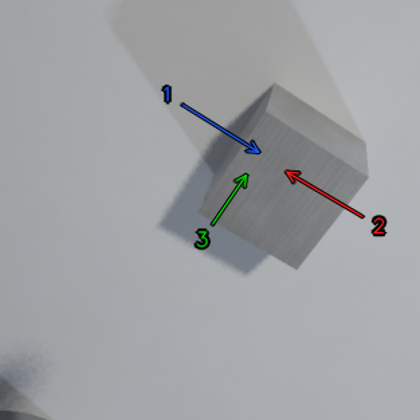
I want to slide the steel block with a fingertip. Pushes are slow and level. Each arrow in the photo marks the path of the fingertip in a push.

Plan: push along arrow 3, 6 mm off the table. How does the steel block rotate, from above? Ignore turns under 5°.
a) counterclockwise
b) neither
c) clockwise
c
